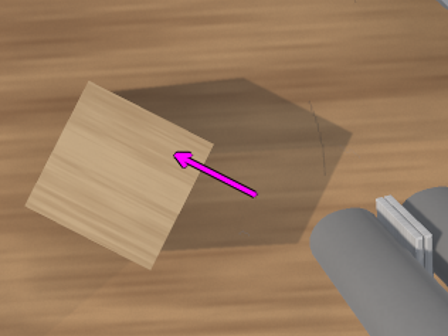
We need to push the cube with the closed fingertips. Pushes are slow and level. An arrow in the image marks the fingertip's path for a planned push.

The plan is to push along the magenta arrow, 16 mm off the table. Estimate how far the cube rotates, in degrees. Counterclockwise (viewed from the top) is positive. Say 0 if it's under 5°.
16
